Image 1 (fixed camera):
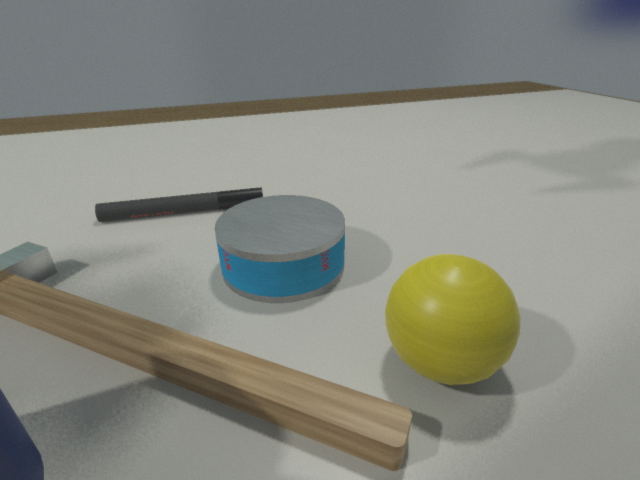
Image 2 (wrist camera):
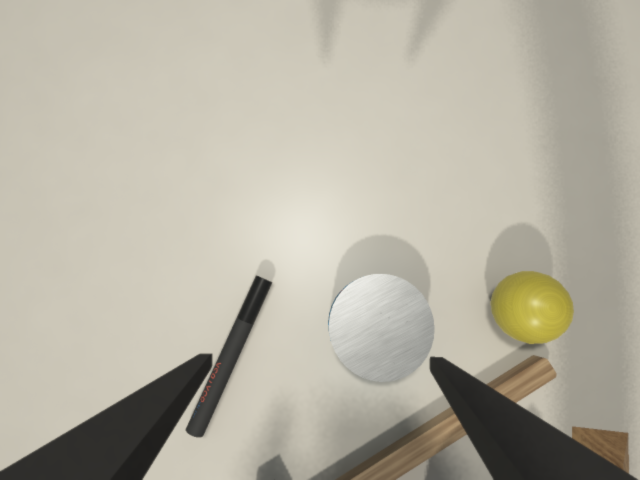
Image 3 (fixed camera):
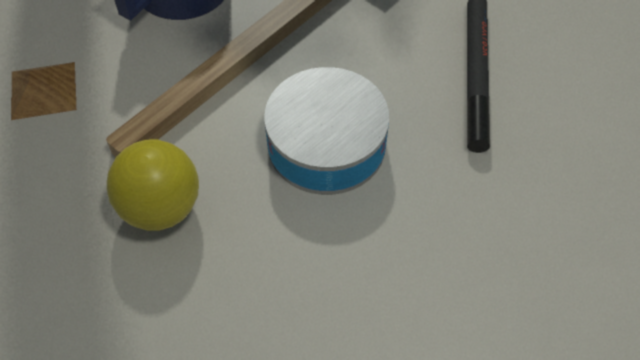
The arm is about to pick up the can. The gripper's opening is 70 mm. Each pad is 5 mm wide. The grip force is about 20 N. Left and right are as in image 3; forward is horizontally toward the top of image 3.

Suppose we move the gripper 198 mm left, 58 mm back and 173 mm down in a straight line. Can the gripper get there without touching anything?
No.
